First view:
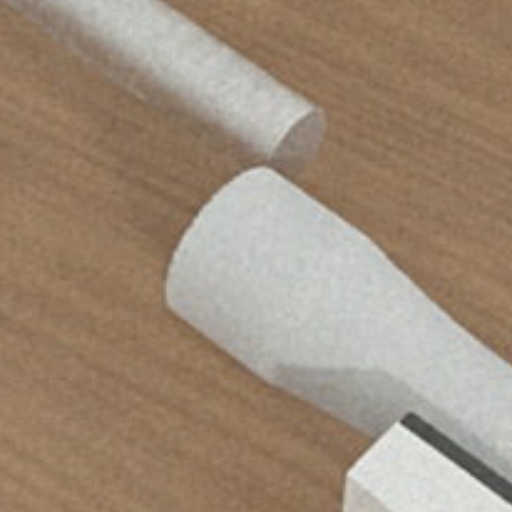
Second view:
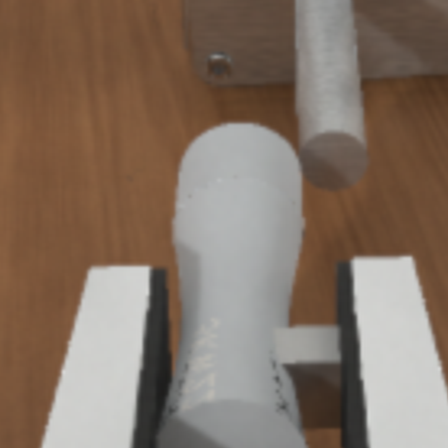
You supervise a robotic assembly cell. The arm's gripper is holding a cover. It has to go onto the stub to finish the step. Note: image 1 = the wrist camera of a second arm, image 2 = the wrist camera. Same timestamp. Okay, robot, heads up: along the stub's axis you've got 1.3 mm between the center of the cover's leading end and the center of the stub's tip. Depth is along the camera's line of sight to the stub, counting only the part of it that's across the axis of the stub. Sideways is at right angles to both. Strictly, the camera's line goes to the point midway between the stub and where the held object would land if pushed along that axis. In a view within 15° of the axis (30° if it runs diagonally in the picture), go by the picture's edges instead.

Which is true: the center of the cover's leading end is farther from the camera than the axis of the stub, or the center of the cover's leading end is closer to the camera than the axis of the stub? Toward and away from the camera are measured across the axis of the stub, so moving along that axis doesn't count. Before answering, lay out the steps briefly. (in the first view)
The first view: leading end at (220, 238), stub at (295, 150)
The second view: leading end at (240, 175), stub at (333, 161)
Let g be the gap along the axis, d the offset away from the first view's camera, and s the offset downward in the first view
s ≈ 11.3 mm
In the first view it looks -1.2 mm out along the axis: 0.93 g + 0.38 d - 0.01 s = -1.2
In the second view it looks -12.8 mm across the axis (right is positive): 0.49 d - 0.87 s = -12.8
Solving: g = 1.3 mm, d = -6.1 mm
=> closer
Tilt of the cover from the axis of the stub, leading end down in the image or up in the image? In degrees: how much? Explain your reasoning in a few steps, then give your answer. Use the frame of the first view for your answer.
Leading end at (220, 238)
30 mm back along its center line: (466, 418)
If it were straight, that would be at (466, 419)
The difference has a component of 0.9 px up in the image
At about 10.98 px/mm, that's 0.9 / 10.98 = 0.1 mm
Its rear end leans asin(0.1 / 30) = 0° that way
=> 0 degrees
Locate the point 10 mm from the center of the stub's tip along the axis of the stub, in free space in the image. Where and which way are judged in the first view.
(373, 205)
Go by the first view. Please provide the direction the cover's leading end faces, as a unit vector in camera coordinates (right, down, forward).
[-0.74, -0.48, 0.48]
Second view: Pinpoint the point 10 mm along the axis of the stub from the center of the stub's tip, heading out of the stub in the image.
(336, 207)
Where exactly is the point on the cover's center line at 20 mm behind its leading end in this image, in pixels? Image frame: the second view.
(236, 274)
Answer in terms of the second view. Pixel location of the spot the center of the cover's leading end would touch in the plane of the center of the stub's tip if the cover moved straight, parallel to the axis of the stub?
(240, 169)
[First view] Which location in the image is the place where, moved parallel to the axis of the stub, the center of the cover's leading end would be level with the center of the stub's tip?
(210, 231)
